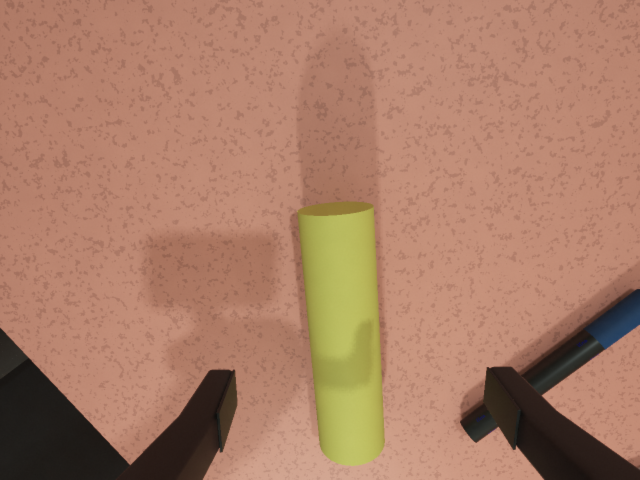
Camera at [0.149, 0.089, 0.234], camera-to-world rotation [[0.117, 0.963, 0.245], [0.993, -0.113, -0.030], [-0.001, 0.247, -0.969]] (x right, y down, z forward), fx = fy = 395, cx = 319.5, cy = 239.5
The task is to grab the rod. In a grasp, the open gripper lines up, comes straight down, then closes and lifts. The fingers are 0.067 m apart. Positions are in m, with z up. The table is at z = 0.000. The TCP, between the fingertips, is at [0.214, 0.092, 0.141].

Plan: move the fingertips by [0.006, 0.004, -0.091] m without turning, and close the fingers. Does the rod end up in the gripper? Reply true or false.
false
